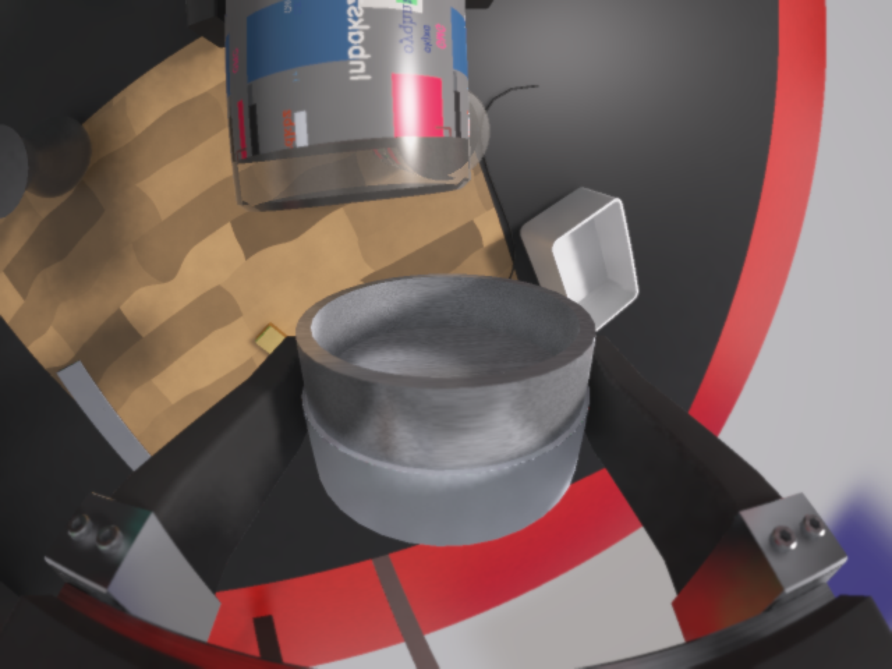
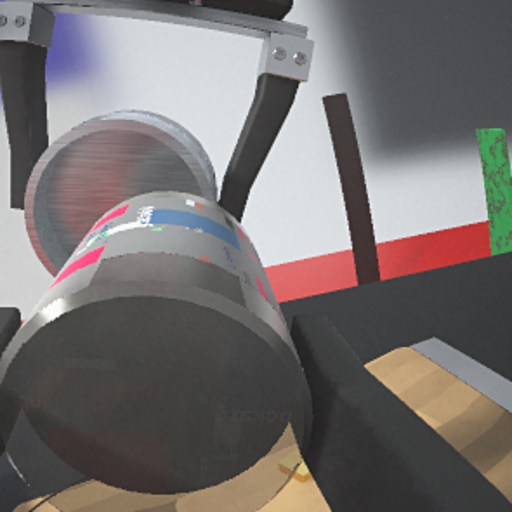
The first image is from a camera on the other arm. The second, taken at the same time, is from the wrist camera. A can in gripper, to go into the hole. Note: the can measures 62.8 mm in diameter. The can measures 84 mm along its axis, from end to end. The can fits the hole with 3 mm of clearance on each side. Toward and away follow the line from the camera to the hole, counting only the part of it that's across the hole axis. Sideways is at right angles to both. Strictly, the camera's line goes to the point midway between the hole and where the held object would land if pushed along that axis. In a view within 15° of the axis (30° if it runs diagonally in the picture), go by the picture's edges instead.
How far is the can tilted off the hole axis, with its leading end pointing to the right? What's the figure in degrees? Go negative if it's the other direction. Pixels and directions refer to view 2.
-1

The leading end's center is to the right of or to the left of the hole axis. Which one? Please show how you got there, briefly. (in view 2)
Leading end at (168,282), hole at (116,216)
Gap along the axis ≈ 30.5 mm
Pushed straight in, it lands at (174,252)
Its miss has a component of 67.3 px to the right
Scale that way ≈ 2.55 px/mm
Offset = 67.3 / 2.55 = 26.4 mm
Answer: Right

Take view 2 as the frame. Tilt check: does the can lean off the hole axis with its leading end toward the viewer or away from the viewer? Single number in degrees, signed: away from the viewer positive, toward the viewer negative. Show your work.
If it were straight, the can would be seen about 23° from end-on
It's seen about 21° from end-on
Its rear end leans 23 - 21 = 2° toward the viewer, so its leading end points away from the viewer
Answer: 2

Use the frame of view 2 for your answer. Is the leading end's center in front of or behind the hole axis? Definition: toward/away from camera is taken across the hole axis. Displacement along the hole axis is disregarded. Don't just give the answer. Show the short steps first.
View 2: leading end at (168,282), hole at (116,216)
View 1: leading end at (353,192), hole at (445,311)
Let g be the gap along the axis, d the offset away from view 2's camera, and s the offset to the right in view 2
s ≈ 26.4 mm
In view 2 it looks 8.2 mm out along the axis: 0.31 g + 0.93 d - 0.21 s = 8.2
In view 1 it looks 32.3 mm out along the axis: 0.94 g + 0.33 d + 0.08 s = 32.3
Solving: g = 30.5 mm, d = 4.6 mm
Answer: Behind

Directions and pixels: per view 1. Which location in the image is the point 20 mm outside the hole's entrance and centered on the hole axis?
(445,234)

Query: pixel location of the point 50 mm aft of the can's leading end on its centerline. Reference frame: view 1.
(344,18)

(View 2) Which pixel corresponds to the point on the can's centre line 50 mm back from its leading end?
(159,354)

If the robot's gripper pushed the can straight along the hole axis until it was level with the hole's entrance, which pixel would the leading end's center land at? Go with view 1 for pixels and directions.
(360,299)
